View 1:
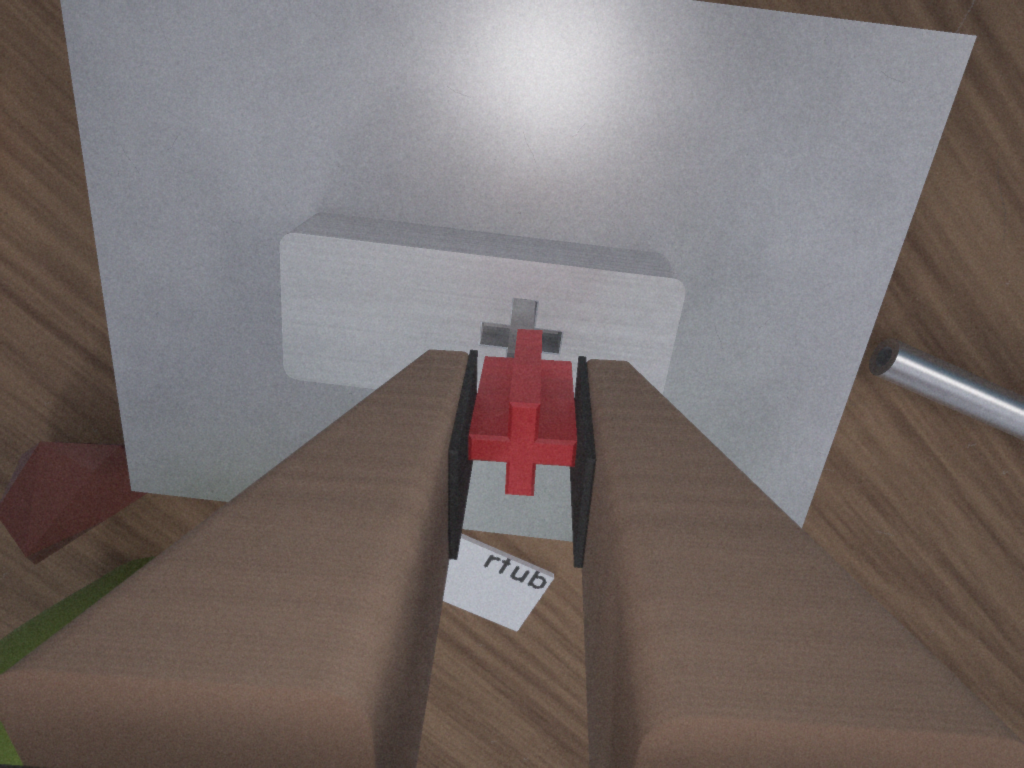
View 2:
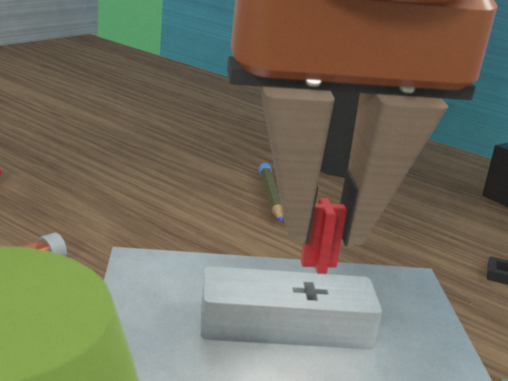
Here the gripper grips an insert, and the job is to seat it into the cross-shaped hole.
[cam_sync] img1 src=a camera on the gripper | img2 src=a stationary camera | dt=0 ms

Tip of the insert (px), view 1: (527, 368)
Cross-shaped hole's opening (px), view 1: (520, 338)
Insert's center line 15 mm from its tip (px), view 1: (524, 409)
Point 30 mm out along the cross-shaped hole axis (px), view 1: (515, 411)
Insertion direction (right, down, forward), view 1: [0.04, -0.43, 0.90]
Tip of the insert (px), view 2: (318, 265)
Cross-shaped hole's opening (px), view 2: (310, 290)
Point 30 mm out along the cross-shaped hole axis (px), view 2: (320, 227)
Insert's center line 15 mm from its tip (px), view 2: (323, 233)
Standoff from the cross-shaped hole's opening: 12.5 mm
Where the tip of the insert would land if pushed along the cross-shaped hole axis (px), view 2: (314, 291)
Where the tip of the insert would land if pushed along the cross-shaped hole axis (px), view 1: (528, 341)

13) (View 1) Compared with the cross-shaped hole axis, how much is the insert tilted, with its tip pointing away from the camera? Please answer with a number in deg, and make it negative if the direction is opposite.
-1

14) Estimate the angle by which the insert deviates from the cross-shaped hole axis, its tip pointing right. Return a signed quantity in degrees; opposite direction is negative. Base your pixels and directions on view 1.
1

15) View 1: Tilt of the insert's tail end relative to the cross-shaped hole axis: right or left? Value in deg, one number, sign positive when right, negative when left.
-1

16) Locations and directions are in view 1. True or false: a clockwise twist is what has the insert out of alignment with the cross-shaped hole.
False

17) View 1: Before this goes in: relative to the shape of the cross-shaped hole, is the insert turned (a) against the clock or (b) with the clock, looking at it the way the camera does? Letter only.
a

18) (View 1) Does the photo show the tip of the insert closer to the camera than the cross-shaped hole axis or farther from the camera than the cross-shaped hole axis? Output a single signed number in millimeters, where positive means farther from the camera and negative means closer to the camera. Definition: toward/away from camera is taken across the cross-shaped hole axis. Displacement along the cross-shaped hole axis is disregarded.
0.5

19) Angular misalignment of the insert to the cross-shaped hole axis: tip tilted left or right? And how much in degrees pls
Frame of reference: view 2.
0°
